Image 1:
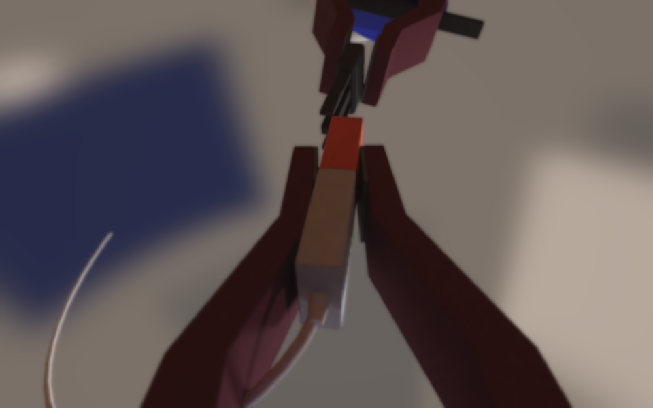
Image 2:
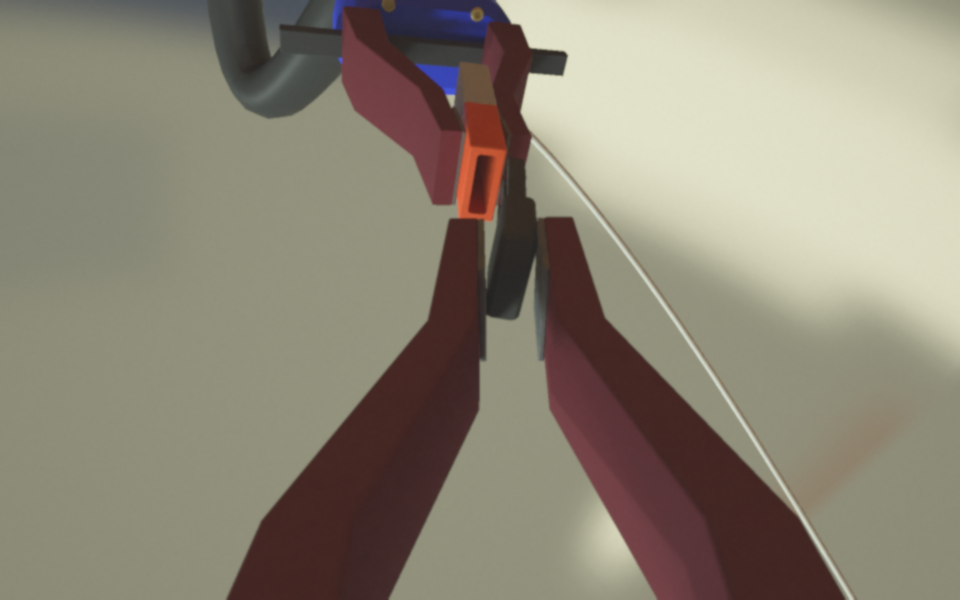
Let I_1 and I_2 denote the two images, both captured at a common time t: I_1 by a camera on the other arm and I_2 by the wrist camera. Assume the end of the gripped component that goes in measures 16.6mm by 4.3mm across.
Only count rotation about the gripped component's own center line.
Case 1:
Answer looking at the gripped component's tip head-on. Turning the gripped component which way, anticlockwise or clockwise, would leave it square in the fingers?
clockwise
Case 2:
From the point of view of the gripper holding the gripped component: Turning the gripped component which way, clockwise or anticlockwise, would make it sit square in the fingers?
anticlockwise
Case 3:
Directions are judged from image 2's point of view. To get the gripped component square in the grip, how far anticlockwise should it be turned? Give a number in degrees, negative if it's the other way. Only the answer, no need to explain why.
11
